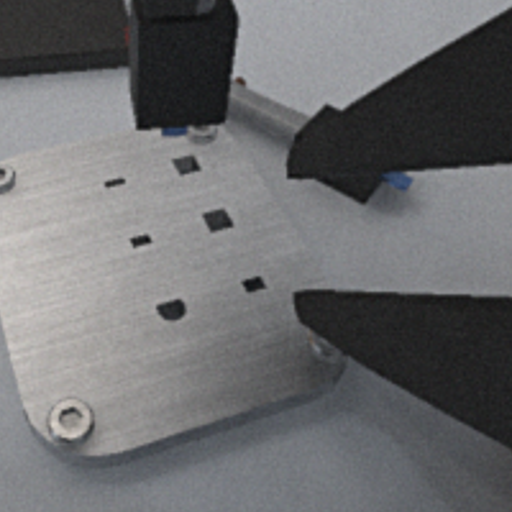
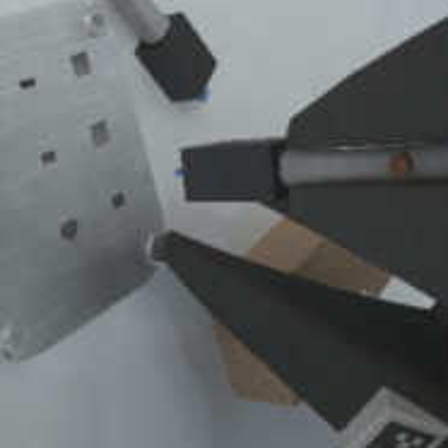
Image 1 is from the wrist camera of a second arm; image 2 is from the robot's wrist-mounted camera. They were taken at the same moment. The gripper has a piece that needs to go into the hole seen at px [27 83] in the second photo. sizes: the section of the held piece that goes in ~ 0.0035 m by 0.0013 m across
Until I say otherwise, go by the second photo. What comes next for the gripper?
Roll the piece 13 deg counterclockwise, as seen from its rear end. Move the piece 16.6 mm up in the image and 6.7 mm towards the camera. Then guide it straight in.

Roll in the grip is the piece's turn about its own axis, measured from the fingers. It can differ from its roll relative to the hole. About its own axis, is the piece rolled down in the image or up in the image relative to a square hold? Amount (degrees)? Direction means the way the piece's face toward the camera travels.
Can't tell exactly from this view: somewhere between 0 deg and 30 deg down. I'd look again from closer, or from another side.
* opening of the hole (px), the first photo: (114, 182)
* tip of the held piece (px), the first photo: (174, 133)
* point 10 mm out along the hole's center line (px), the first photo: (114, 141)
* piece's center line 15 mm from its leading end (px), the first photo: (180, 39)
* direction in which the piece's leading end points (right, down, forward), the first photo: [0.02, 0.69, 0.72]
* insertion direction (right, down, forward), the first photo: [0.02, 0.69, 0.72]
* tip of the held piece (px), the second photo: (181, 171)
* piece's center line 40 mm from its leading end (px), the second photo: (427, 160)
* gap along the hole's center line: 26.7 mm
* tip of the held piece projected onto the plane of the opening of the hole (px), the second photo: (65, 175)
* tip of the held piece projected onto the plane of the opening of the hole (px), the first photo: (165, 256)
